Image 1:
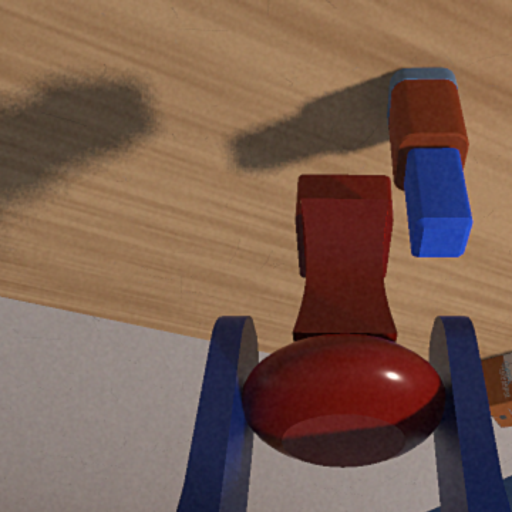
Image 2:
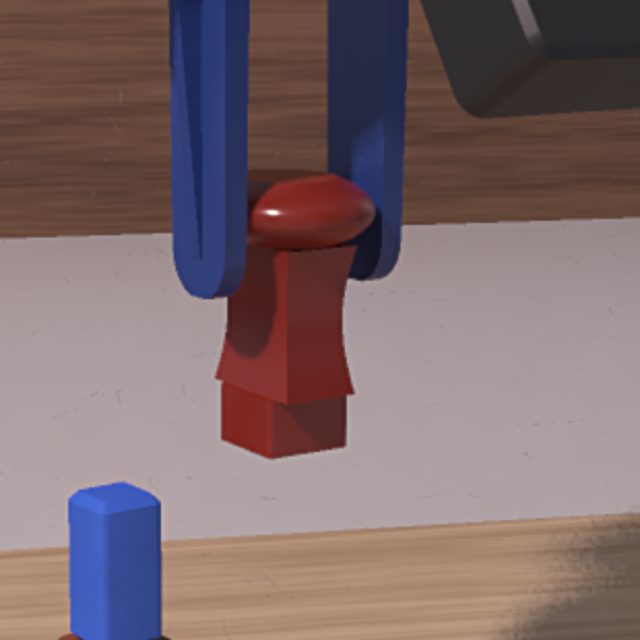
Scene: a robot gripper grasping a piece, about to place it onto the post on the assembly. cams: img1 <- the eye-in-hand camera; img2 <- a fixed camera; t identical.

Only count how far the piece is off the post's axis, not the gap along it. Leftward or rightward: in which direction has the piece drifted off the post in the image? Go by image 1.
Leftward
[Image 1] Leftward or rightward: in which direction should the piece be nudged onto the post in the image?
Rightward
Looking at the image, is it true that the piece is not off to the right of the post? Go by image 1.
Yes
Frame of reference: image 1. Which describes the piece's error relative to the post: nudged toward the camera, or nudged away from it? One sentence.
It's nudged toward the camera.
